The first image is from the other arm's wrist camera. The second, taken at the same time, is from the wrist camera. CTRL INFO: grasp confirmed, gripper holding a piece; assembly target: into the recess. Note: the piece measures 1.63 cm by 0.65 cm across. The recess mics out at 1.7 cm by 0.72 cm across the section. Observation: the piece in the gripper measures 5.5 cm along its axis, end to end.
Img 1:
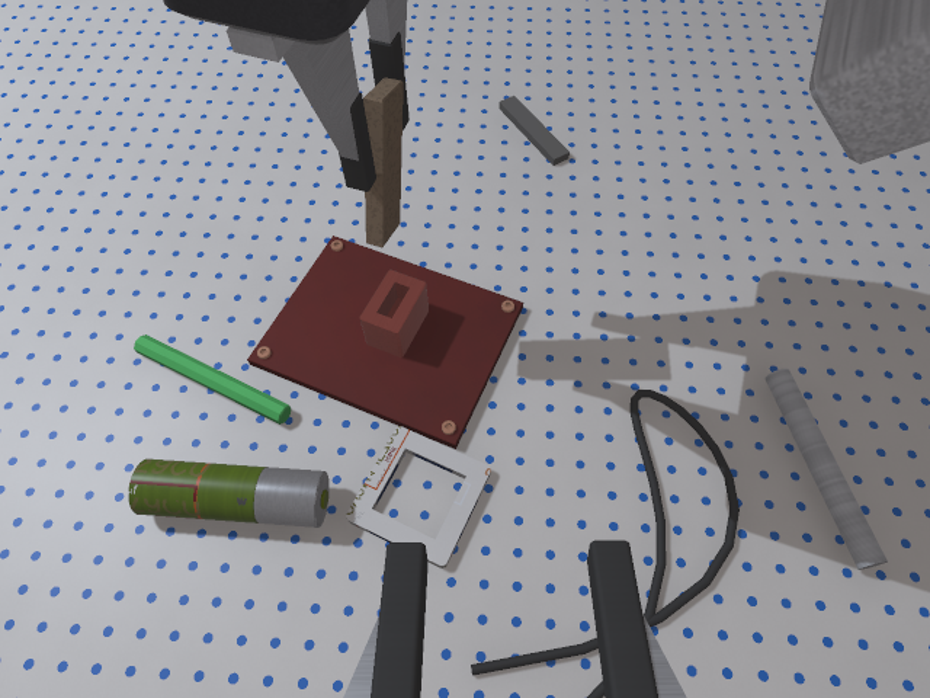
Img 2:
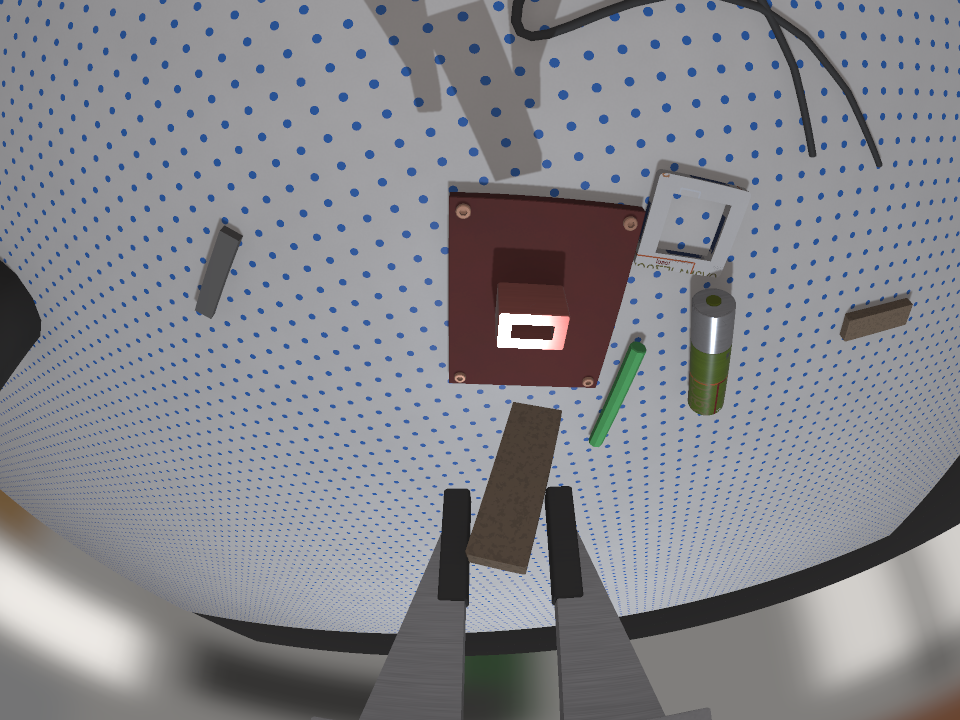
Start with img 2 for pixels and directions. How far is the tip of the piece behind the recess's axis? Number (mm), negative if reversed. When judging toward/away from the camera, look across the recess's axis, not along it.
-0.2
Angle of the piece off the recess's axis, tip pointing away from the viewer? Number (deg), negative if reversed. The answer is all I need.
3
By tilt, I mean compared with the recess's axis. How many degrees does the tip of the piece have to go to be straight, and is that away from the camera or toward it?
3°, toward the camera
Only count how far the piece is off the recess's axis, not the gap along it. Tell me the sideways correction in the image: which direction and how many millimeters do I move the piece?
Right, 1.4 mm
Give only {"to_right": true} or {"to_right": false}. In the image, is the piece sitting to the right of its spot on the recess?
{"to_right": false}
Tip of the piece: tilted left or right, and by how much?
Right by 15°
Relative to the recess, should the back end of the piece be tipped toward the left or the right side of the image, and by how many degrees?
Toward the right side, 15 degrees
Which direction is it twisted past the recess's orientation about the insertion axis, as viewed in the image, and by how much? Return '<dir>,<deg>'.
counterclockwise,5
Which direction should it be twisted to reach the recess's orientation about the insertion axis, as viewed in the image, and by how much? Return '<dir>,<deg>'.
clockwise,5
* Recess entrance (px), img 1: (393, 299)
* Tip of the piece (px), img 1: (383, 234)
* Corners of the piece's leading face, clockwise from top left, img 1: (384, 221), (398, 225), (381, 247), (367, 243)
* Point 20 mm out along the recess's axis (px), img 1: (388, 271)
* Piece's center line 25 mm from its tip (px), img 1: (383, 174)
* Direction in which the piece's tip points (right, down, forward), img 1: [-0.09, 0.70, 0.71]
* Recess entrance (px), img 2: (532, 332)
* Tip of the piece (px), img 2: (537, 411)
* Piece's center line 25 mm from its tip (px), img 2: (521, 473)
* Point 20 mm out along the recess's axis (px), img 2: (536, 368)
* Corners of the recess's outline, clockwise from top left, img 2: (512, 324), (555, 326), (552, 340), (510, 338)
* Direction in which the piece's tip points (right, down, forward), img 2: [0.27, -0.66, 0.70]
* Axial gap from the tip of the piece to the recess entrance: 40.5 mm
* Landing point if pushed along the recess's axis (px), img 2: (529, 332)
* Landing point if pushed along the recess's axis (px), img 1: (394, 297)
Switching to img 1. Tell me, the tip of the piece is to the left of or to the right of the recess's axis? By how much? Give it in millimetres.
0.8 mm right
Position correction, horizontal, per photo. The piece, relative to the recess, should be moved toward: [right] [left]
Left
